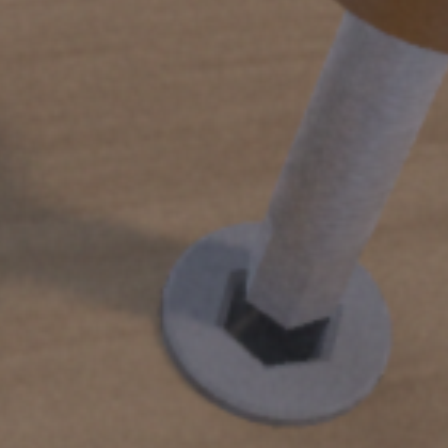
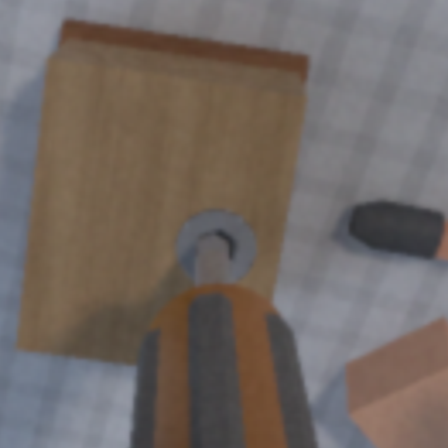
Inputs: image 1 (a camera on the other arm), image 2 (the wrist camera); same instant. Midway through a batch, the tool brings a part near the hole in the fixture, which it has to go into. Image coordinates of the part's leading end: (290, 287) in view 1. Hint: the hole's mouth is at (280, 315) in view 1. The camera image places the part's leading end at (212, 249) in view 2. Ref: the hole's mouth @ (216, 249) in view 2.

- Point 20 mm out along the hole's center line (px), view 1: (349, 156)
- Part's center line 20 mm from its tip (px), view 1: (354, 137)
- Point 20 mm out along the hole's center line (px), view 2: (215, 281)
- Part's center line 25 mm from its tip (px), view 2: (215, 297)
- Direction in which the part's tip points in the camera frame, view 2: [-0.04, -0.30, 0.95]
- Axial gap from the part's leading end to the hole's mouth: 2 mm
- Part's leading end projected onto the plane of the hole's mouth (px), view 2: (212, 246)
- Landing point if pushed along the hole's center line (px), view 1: (283, 304)

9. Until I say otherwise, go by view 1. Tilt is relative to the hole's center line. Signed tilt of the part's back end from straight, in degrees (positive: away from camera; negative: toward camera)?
-3.2°

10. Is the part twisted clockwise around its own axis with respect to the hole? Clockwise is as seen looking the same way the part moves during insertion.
No

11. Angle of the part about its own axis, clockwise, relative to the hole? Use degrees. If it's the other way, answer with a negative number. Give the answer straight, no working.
-8.6

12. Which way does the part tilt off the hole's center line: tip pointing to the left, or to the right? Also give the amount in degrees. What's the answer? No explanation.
0.2° right

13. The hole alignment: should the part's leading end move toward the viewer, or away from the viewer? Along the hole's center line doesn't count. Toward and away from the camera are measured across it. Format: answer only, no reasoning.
Toward
